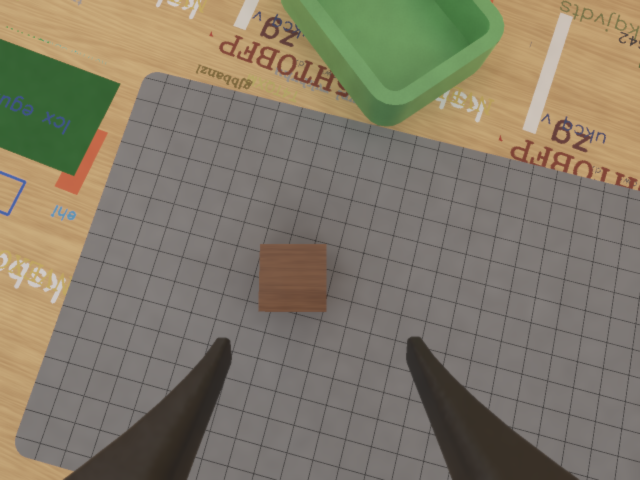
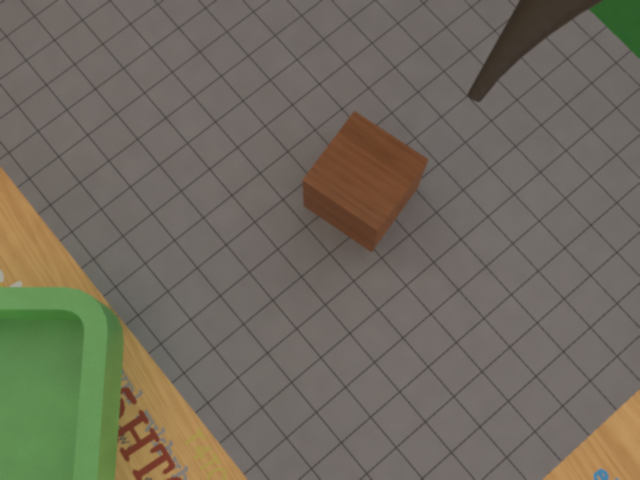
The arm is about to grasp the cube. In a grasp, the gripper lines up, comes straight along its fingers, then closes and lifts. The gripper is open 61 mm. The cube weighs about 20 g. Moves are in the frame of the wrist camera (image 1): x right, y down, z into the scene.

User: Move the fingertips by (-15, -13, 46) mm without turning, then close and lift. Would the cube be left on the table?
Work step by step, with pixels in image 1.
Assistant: Open fingertips: (223, 293) and (351, 292)
Their height above the table: 31 mm
Way in: clear.
The fingers overlap it by 4 mm from their tips.
Width at the pads: 31 mm
Once gripped, the pads press on it head-on.
Weight: about 20 g
Center of mass: (295, 278)
The pads can hold that.
Answer: No.

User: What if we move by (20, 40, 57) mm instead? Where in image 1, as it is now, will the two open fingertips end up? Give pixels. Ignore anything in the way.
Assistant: (298, 394) and (419, 393)
